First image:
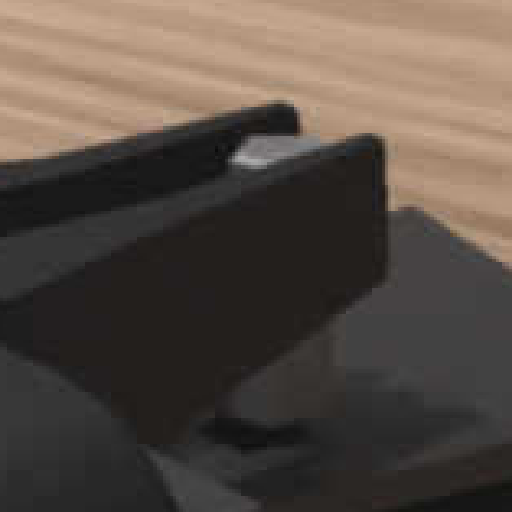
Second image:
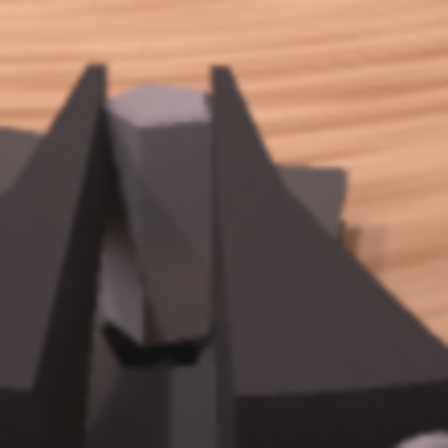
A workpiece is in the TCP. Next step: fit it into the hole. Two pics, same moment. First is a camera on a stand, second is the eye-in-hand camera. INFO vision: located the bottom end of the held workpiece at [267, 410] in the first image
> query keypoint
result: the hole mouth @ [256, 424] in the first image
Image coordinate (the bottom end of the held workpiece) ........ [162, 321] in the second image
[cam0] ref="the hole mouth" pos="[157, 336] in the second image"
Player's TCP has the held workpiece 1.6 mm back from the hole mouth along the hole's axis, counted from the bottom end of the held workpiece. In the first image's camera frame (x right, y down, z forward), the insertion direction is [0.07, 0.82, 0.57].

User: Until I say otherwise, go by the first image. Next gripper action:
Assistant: Swing the workpiece's top 4° left and 3° closer to the camera, pivoting on its leading end. Roll it 14° clockwise, as seen from its top. Shift the workpiece 1.3 mm left. Then push it straight in.
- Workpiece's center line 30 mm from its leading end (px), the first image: [287, 158]
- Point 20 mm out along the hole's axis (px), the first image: [256, 264]
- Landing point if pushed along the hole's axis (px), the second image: [162, 330]
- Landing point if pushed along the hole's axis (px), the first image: [267, 423]
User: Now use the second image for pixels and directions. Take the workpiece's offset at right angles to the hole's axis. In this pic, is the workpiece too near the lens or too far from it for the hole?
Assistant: Too far
